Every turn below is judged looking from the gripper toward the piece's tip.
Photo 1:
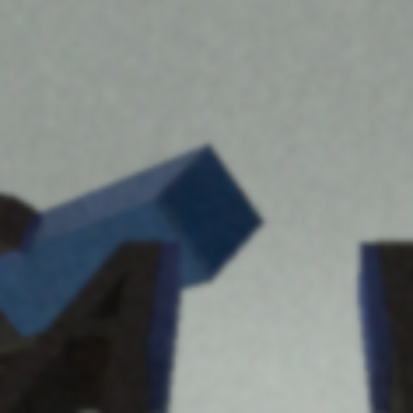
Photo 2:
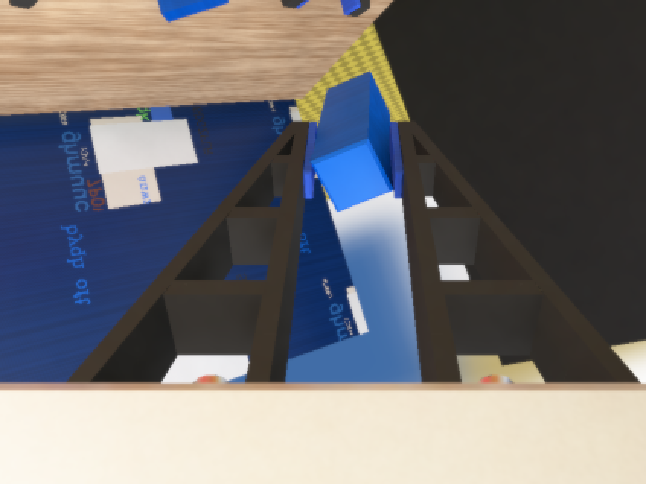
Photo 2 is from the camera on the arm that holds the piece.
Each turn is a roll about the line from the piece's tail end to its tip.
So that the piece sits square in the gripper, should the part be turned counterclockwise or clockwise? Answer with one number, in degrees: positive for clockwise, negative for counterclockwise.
25.0

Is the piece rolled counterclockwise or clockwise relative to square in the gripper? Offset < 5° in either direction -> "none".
counterclockwise
